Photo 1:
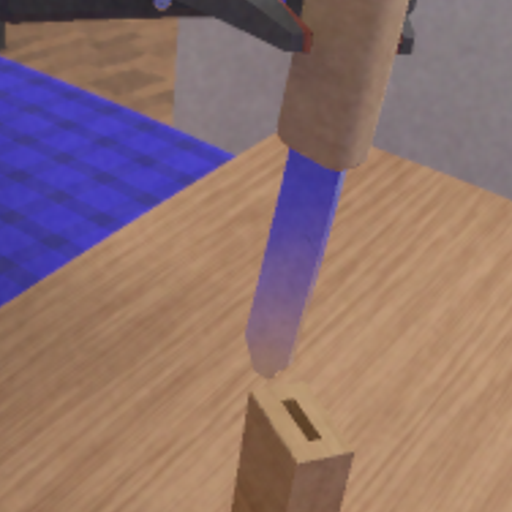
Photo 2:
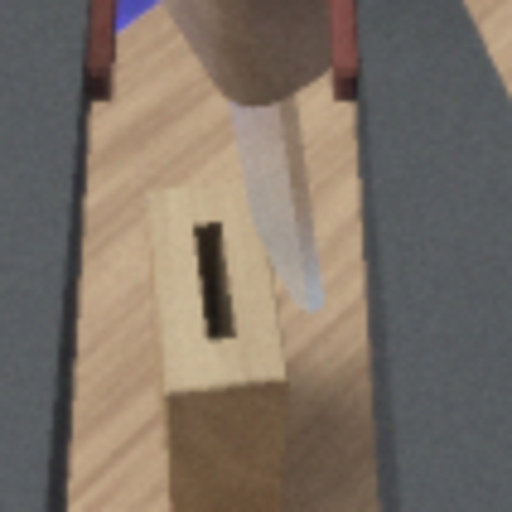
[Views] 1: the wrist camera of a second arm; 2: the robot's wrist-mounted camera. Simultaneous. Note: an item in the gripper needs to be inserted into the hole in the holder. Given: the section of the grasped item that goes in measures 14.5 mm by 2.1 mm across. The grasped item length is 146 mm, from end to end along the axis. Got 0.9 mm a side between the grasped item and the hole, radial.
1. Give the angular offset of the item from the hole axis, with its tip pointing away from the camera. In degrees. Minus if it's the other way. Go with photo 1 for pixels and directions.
-3
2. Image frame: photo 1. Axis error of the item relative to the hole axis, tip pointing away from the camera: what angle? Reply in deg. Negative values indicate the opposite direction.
-3
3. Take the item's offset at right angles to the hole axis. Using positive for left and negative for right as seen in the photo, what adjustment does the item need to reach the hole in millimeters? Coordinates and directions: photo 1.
-11.6 mm
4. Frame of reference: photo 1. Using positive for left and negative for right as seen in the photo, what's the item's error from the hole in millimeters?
+11.6 mm
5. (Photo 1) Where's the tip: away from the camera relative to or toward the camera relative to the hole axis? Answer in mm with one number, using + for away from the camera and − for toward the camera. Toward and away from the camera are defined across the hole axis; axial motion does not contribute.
+1.6
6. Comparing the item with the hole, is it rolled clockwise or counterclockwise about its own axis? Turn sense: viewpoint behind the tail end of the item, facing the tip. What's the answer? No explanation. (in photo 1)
Counterclockwise
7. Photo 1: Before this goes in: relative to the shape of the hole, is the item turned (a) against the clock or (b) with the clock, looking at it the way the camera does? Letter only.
a
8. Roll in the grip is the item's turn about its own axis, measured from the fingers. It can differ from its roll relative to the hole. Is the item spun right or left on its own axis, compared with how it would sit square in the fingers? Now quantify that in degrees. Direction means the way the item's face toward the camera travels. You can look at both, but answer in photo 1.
Right, 29°
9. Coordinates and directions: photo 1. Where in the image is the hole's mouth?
(301, 419)
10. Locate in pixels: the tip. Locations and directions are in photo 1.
(261, 374)
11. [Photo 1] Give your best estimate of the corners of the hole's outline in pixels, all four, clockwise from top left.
(280, 400), (294, 397), (322, 438), (308, 441)
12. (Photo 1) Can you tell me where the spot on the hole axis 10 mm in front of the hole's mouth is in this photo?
(307, 388)
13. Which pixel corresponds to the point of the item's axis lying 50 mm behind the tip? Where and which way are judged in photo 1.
(308, 194)
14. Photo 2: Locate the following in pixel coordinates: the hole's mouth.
(214, 279)
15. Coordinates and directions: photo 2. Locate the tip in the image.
(291, 289)
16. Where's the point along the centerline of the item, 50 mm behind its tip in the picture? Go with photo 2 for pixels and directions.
(257, 80)
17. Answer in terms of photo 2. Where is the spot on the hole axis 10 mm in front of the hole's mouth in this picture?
(214, 244)
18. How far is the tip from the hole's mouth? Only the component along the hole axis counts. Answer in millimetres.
10.4 mm
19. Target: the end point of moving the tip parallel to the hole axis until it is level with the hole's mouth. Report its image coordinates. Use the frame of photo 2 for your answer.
(288, 325)
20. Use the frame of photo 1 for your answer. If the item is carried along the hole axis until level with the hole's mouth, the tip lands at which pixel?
(256, 407)
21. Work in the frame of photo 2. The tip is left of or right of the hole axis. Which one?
Right
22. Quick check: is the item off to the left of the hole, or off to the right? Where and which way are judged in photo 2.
It's off to the right.
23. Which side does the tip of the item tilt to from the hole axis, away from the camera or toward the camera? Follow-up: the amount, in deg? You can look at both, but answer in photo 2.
Away, 1°
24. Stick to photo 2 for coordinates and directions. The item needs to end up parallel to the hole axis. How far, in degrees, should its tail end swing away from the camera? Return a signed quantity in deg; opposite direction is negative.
+1
